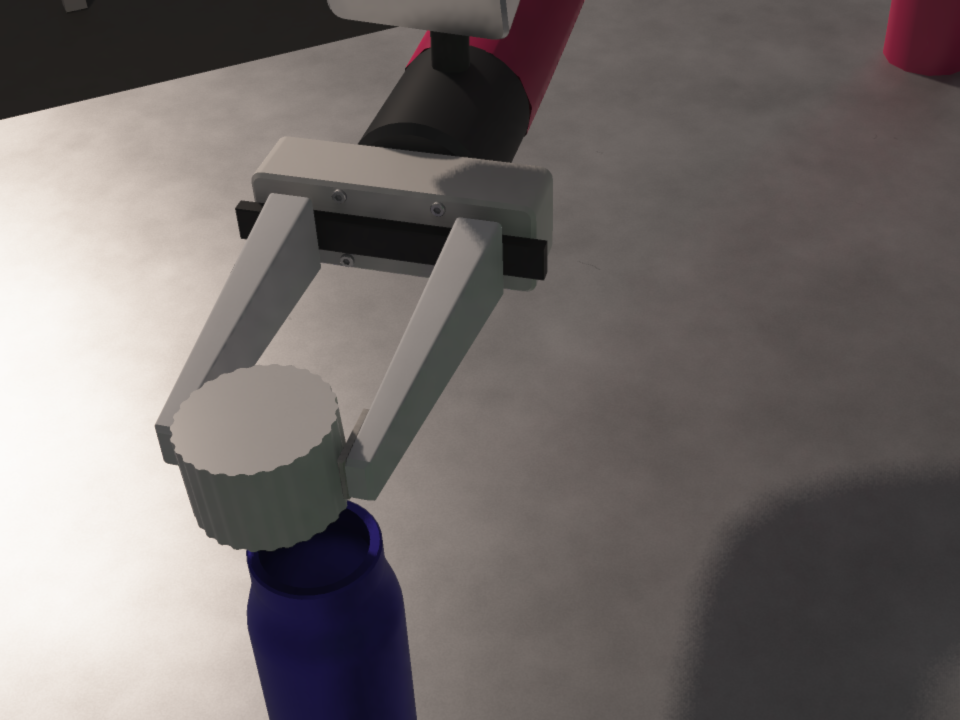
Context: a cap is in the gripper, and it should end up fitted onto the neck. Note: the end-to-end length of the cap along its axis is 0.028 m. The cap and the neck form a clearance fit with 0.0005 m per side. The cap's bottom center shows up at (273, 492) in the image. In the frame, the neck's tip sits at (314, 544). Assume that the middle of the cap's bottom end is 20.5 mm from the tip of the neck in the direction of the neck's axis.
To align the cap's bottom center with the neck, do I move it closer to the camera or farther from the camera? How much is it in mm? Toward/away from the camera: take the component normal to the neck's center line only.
3 mm closer
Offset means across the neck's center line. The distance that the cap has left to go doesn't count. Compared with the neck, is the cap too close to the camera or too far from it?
Too far
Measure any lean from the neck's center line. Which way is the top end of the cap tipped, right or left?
It's tipped left.
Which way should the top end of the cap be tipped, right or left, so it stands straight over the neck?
It should be tipped right.
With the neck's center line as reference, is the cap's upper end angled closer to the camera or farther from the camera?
Farther
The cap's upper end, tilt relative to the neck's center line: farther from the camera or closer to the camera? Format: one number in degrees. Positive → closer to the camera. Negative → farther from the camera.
-3
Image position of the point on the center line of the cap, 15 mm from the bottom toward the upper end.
(263, 452)
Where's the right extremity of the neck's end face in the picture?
(378, 531)
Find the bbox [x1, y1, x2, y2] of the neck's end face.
[248, 496, 379, 595]
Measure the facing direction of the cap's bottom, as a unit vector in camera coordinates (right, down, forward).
[0.09, 0.78, 0.62]
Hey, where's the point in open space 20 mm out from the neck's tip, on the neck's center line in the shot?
(305, 496)
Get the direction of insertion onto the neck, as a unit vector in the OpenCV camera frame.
[0.03, 0.76, 0.65]
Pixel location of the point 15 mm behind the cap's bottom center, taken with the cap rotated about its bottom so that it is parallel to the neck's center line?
(266, 453)
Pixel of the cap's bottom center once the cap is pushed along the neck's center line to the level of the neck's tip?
(283, 541)
